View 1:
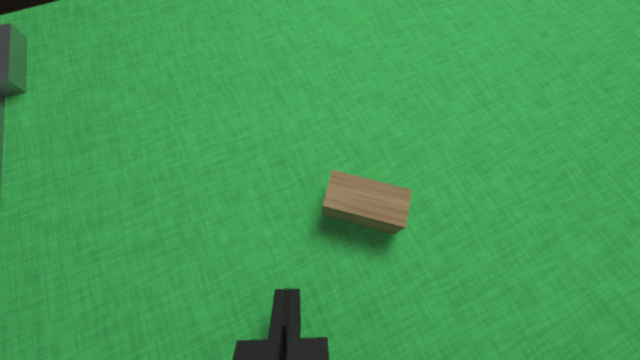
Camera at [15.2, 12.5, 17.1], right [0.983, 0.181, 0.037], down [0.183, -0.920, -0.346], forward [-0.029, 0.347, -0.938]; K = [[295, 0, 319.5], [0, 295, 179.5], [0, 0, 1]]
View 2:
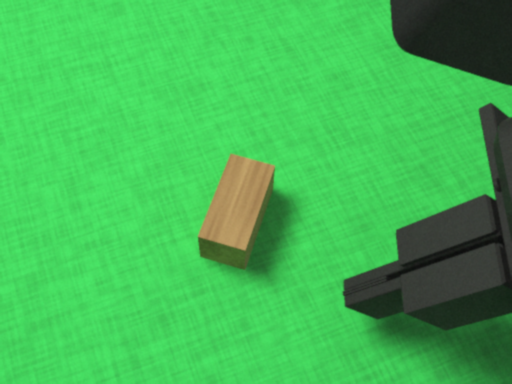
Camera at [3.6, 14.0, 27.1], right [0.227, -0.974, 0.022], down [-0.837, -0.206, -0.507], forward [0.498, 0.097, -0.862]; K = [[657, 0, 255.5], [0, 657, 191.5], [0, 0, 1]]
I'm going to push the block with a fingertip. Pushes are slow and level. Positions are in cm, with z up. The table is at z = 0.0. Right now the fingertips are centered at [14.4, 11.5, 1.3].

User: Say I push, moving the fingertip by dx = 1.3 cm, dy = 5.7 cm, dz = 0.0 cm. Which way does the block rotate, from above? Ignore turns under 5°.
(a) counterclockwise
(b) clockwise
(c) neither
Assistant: b

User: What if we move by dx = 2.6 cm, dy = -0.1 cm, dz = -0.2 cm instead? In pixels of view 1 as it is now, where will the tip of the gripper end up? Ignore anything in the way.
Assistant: [339, 317]

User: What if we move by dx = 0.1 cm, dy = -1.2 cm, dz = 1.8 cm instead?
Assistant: [281, 339]
